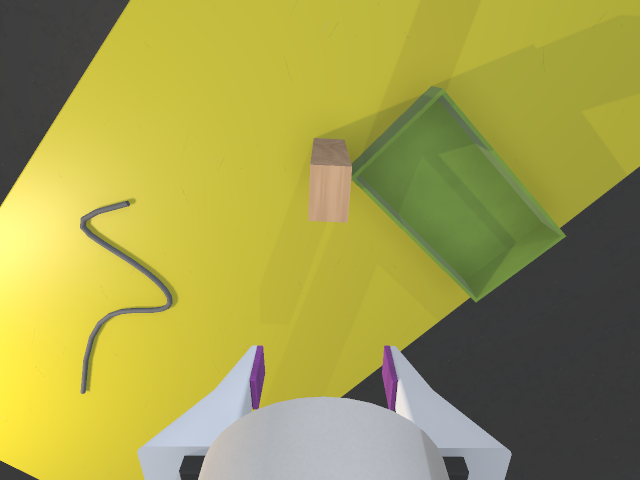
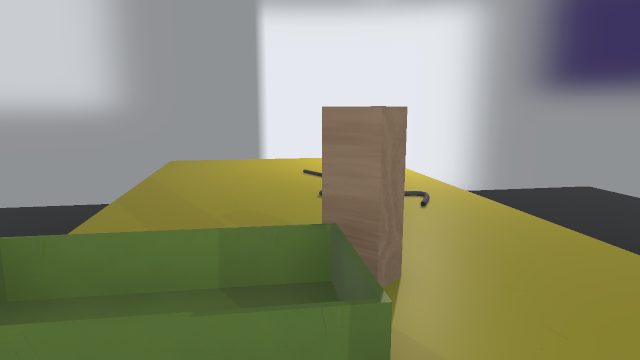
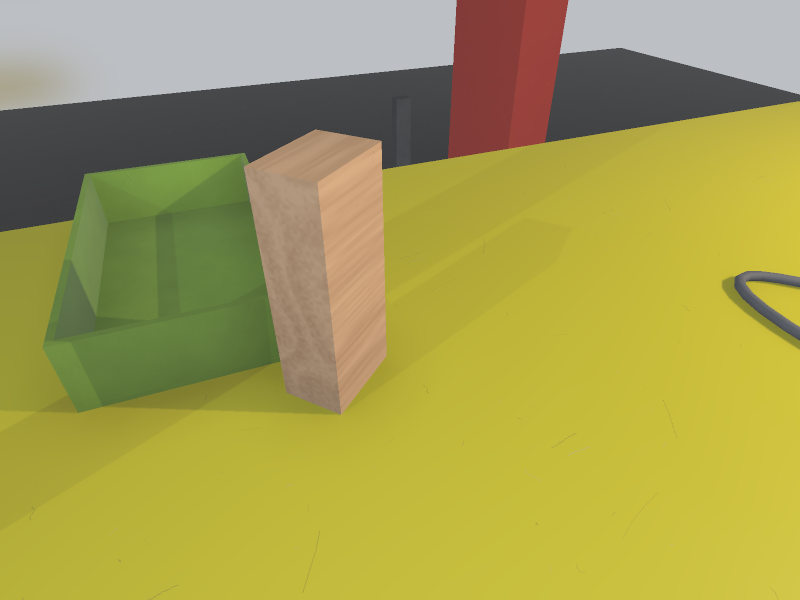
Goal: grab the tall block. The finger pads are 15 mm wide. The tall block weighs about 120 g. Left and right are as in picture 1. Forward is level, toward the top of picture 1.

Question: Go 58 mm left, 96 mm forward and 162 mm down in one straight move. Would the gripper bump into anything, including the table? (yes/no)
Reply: no
